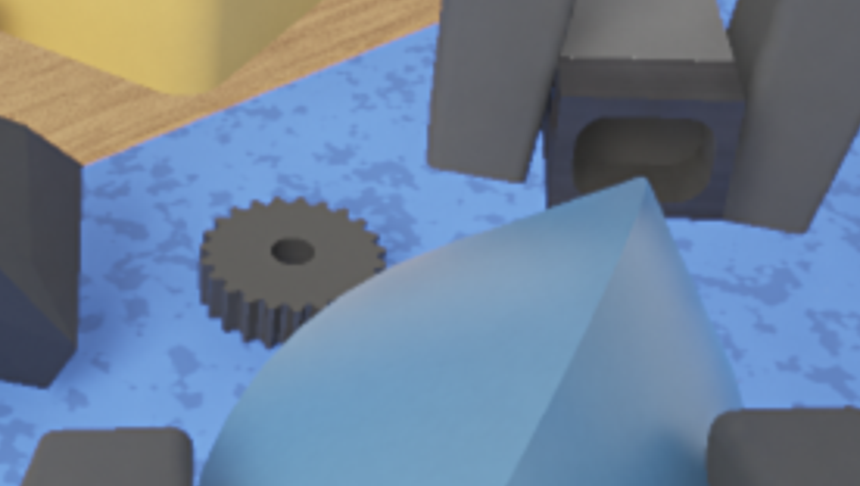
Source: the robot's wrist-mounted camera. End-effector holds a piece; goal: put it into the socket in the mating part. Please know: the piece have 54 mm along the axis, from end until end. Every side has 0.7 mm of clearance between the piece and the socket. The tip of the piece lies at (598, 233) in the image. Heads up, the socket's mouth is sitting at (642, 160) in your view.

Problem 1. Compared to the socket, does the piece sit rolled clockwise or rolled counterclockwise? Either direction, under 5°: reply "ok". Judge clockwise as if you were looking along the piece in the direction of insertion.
counterclockwise

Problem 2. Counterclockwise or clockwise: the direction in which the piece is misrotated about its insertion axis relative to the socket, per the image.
counterclockwise

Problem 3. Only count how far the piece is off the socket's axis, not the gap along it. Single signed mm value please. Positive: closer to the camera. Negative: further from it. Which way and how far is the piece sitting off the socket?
3.7

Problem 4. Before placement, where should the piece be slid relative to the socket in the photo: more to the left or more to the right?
It should be slid more to the right.

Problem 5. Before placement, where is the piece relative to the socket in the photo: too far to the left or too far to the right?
It's too far to the left.

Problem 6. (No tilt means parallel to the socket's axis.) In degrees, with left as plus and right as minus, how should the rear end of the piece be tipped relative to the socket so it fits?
-15°

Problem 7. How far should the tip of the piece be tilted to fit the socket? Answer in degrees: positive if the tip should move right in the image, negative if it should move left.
-15°

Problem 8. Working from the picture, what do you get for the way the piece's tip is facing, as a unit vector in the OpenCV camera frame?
[0.42, -0.58, 0.70]

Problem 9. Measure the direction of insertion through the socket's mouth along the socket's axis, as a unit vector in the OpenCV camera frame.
[0.16, -0.62, 0.77]

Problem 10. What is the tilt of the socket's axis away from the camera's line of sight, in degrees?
27

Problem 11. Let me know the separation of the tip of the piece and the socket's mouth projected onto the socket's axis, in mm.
17.3

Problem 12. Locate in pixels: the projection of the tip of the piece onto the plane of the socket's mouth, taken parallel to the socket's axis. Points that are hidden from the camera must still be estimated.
(587, 127)

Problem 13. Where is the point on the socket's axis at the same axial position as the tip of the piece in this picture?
(660, 268)
